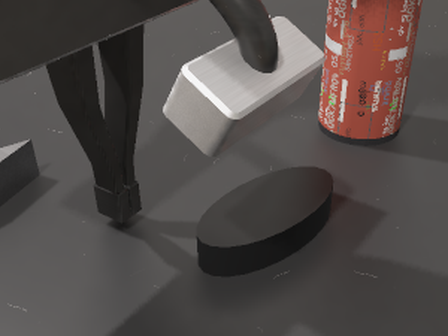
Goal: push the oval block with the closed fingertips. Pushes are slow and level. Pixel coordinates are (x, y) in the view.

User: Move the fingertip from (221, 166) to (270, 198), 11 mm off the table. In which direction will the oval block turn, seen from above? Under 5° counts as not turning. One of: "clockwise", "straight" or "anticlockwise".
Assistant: clockwise
